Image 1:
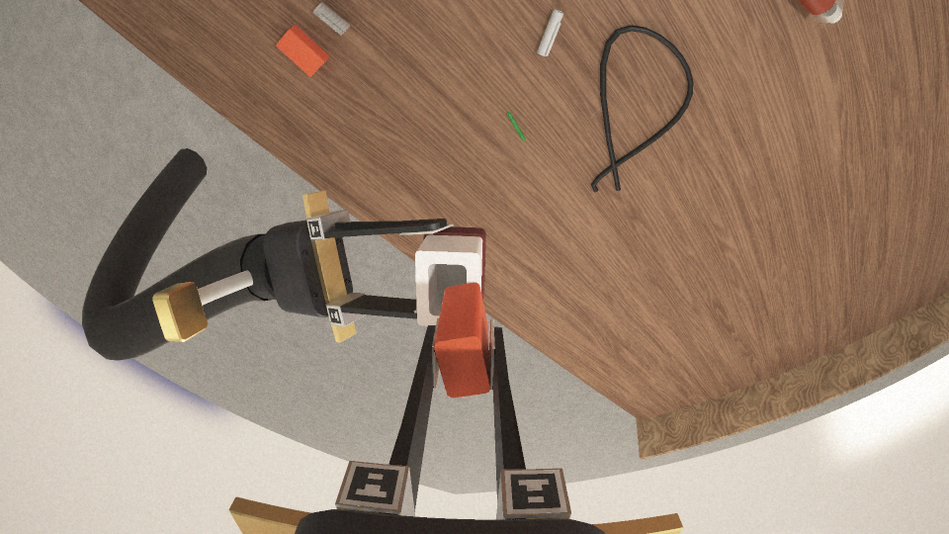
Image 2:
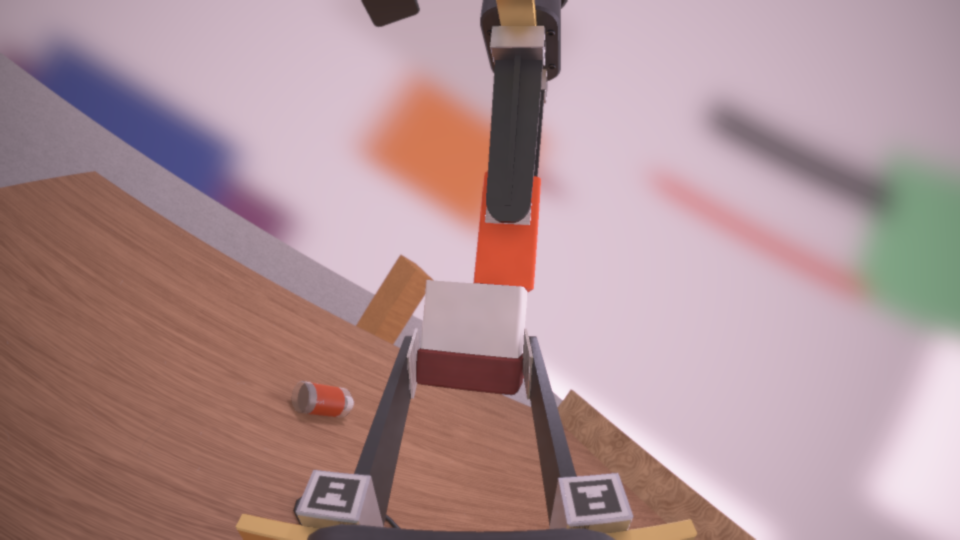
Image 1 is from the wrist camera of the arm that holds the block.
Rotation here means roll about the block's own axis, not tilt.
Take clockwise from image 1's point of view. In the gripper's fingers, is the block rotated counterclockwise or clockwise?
Counterclockwise
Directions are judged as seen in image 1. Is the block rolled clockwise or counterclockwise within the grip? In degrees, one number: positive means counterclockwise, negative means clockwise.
+12
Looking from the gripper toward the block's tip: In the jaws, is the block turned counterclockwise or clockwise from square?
Counterclockwise
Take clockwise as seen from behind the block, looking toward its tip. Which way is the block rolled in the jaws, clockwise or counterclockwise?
Counterclockwise
